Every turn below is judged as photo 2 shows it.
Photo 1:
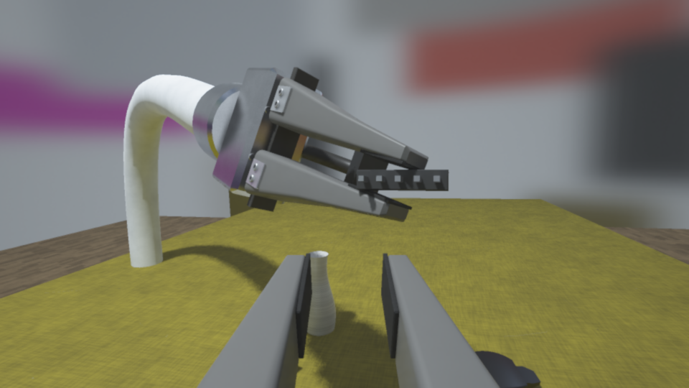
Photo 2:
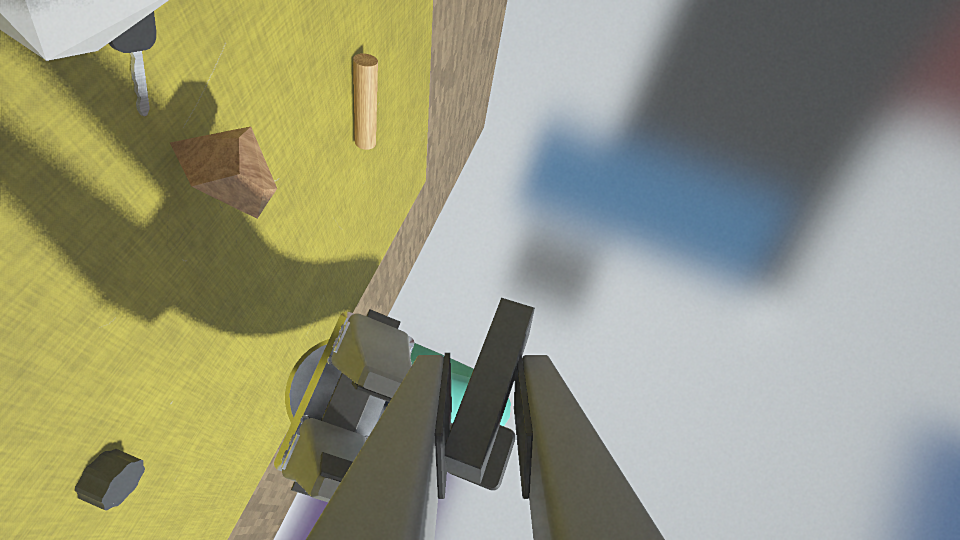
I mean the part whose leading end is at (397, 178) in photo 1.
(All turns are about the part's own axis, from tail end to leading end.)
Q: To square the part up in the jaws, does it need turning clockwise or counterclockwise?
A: Counterclockwise
